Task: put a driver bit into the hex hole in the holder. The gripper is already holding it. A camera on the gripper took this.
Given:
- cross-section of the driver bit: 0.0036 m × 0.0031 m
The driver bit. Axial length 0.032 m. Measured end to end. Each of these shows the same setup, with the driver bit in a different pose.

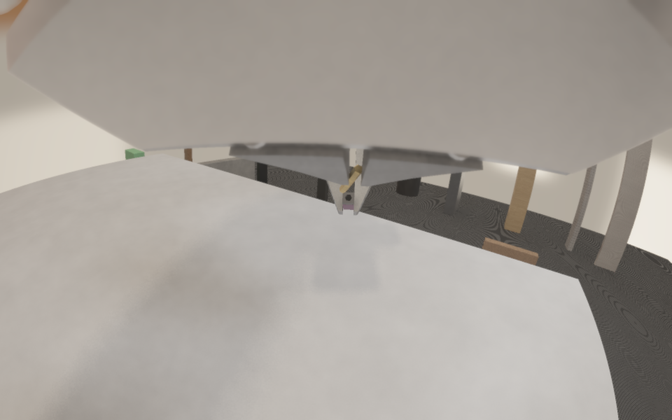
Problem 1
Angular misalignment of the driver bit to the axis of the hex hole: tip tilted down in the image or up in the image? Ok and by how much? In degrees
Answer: 0°

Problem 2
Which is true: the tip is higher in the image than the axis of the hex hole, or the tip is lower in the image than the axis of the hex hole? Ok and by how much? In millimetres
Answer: lower, 2 mm

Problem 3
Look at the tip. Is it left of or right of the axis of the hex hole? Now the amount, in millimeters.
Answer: left, 2 mm

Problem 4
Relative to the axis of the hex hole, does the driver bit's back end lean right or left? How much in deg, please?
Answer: right, 12°
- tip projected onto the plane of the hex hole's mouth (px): (344, 200)
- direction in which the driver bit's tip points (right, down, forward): [-0.17, 0.15, 0.97]

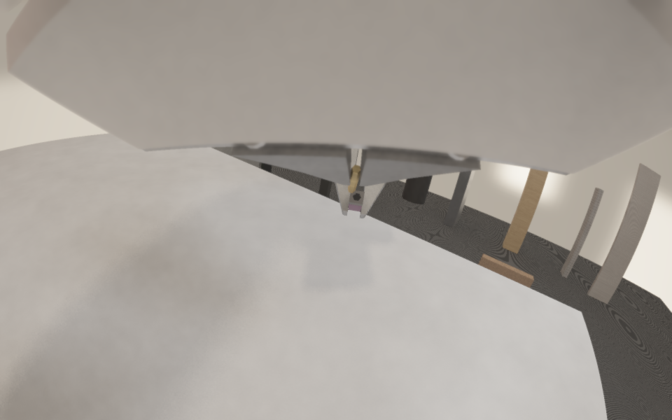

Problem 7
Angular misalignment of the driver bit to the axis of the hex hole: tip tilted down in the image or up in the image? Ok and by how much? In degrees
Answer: 0°

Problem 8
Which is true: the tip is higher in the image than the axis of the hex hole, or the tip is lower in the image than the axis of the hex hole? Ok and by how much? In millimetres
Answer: higher, 3 mm

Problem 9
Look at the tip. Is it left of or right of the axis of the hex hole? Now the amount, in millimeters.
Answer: left, 3 mm

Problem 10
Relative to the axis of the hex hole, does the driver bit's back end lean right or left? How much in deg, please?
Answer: right, 2°
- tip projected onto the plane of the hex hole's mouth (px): (351, 191)
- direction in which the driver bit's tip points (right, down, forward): [-0.01, 0.15, 0.99]

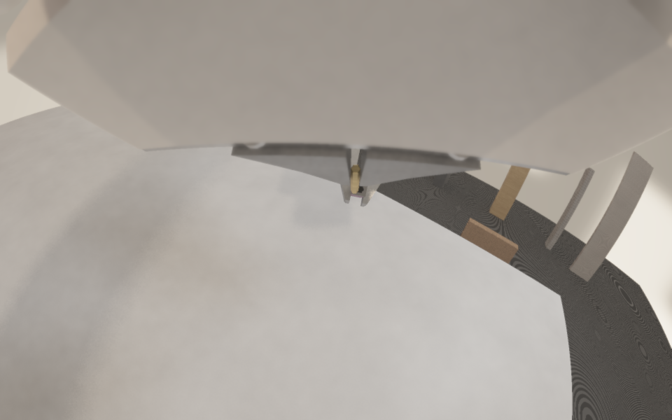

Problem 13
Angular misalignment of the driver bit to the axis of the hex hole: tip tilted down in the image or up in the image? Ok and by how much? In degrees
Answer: down, 11°

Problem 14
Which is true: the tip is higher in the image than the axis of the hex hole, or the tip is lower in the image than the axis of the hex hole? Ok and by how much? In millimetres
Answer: lower, 1 mm

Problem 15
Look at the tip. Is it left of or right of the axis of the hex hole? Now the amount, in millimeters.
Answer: left, 3 mm

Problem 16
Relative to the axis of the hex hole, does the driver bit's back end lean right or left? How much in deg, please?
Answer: left, 4°
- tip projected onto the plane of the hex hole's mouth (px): (353, 190)
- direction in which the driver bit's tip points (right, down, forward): [0.04, 0.16, 0.99]

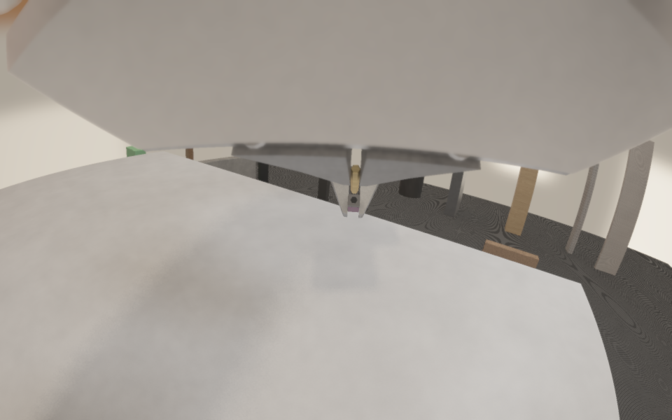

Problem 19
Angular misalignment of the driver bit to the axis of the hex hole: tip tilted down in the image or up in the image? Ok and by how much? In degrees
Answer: 0°

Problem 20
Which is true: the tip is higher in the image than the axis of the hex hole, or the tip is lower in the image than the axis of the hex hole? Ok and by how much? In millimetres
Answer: 0 mm

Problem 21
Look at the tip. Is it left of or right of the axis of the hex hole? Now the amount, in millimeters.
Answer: 0 mm

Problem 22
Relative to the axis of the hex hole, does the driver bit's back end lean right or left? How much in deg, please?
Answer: 0°
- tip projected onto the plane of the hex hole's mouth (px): (353, 199)
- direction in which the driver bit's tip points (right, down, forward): [0.04, 0.16, 0.99]

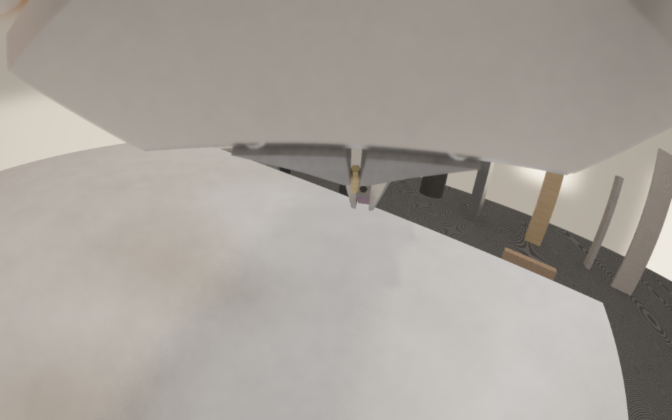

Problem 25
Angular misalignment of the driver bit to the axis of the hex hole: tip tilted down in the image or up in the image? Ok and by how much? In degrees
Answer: 0°

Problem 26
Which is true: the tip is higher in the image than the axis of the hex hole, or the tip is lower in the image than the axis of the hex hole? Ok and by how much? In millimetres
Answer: lower, 1 mm

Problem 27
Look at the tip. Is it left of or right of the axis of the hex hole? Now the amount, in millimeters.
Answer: left, 4 mm

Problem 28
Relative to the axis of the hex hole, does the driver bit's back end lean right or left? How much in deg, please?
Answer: right, 4°
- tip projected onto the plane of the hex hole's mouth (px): (354, 191)
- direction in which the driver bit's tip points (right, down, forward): [0.04, 0.16, 0.99]

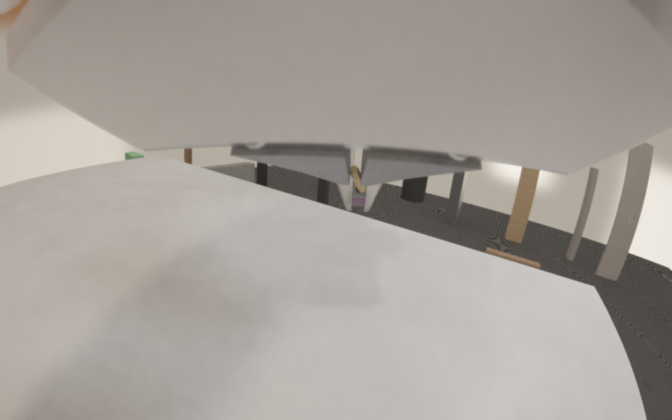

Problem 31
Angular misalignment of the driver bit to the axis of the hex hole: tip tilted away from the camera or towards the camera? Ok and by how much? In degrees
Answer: away, 5°

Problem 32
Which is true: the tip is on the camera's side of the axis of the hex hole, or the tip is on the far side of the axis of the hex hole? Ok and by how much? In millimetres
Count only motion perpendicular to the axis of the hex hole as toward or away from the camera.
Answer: 0 mm

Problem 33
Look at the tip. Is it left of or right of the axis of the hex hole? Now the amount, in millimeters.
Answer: right, 1 mm

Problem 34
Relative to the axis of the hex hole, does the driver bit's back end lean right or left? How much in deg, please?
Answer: left, 7°
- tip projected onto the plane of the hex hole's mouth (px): (361, 190)
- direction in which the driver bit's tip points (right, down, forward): [0.17, 0.13, 0.98]

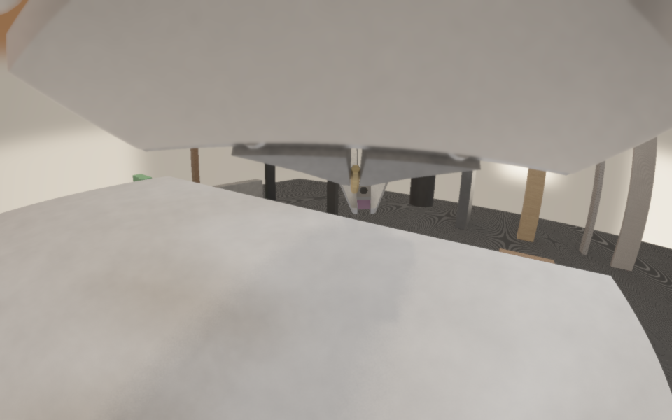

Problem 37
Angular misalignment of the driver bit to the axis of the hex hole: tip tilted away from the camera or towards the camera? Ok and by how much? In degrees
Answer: away, 5°

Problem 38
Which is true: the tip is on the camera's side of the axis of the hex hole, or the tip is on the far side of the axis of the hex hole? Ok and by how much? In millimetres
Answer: 0 mm

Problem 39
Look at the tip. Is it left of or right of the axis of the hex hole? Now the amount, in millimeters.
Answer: left, 4 mm

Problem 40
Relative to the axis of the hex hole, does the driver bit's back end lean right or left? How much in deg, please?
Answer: right, 3°
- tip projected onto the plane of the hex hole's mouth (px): (354, 190)
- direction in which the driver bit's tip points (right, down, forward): [0.04, 0.16, 0.99]

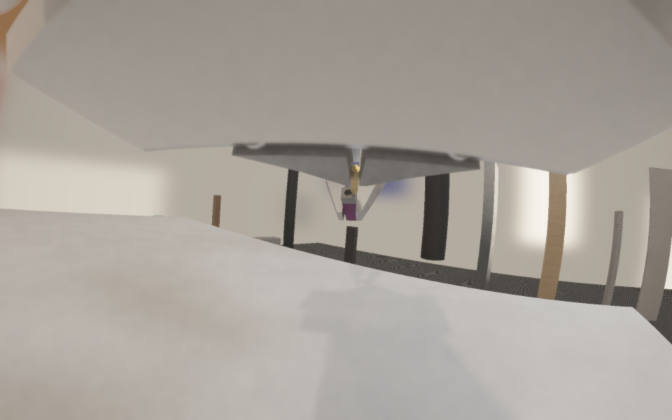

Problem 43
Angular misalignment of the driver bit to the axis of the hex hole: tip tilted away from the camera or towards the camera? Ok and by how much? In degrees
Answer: away, 21°

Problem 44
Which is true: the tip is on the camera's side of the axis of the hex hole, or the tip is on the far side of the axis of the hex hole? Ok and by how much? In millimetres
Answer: camera's side, 1 mm

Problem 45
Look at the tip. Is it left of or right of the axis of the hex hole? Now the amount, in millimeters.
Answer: right, 3 mm

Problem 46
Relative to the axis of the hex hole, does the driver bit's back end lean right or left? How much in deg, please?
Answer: right, 3°
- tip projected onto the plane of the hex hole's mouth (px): (354, 193)
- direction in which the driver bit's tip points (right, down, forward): [0.04, 0.16, 0.99]
